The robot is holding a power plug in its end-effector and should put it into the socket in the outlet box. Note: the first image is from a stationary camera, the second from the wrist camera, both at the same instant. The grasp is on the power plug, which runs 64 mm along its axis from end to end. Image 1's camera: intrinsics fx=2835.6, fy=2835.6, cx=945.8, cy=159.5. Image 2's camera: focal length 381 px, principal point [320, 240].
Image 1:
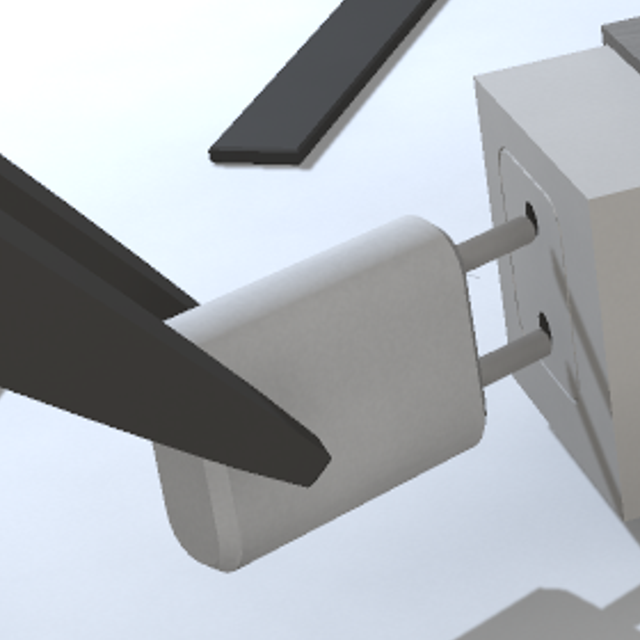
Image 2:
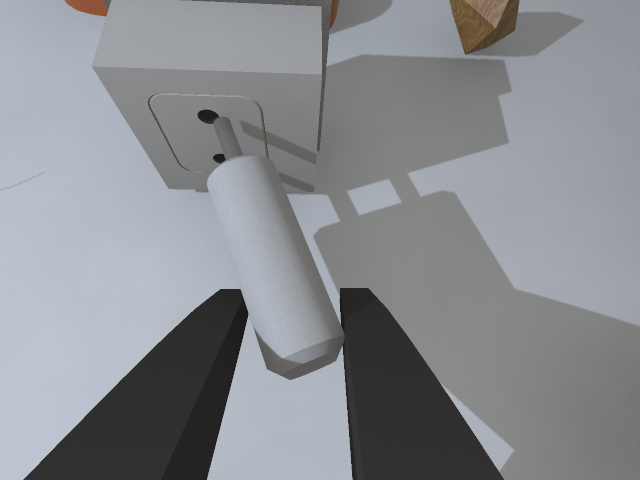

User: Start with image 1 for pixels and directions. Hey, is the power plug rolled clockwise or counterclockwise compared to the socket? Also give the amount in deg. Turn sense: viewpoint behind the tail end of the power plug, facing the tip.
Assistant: 3 deg counterclockwise
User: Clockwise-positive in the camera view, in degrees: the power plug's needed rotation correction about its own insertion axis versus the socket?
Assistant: 3°
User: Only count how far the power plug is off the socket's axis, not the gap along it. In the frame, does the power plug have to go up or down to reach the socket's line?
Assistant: It has to go up in the frame.
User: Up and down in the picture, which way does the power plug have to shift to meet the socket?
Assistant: Up
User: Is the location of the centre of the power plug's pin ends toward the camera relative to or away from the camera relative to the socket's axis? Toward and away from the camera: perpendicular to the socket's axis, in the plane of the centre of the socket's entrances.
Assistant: Toward
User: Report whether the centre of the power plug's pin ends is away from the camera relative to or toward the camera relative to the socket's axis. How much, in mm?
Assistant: 3.7 mm toward
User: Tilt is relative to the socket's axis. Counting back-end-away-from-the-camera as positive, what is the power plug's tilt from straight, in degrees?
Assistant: -19 degrees
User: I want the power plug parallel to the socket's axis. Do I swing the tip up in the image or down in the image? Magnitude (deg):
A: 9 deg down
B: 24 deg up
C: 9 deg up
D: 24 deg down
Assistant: A
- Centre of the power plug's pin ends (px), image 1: [536, 285]
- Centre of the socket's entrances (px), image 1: [538, 274]
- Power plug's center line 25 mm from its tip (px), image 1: [405, 348]
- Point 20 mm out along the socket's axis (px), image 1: [412, 307]
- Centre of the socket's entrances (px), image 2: [216, 139]
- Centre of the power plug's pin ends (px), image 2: [229, 144]
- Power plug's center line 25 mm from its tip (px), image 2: [257, 218]
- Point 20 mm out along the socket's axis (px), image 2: [208, 202]
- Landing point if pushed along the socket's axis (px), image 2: [229, 139]
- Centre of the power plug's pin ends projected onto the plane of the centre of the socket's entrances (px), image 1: [547, 282]
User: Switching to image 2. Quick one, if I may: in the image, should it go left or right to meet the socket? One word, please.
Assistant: left
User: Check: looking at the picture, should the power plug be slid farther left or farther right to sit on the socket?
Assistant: Farther left
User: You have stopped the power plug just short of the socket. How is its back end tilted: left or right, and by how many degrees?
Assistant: Right, 20°
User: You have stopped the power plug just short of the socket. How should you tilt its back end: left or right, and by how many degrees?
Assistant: Left, 20°
